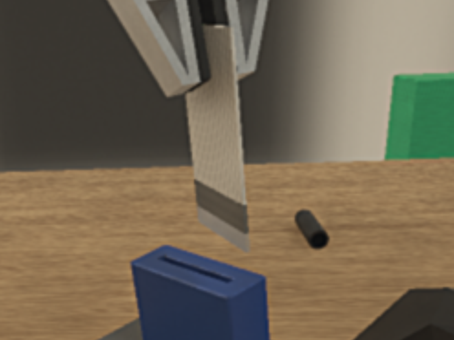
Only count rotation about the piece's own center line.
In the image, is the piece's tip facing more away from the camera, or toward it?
Away

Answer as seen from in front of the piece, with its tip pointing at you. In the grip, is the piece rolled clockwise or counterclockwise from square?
Clockwise
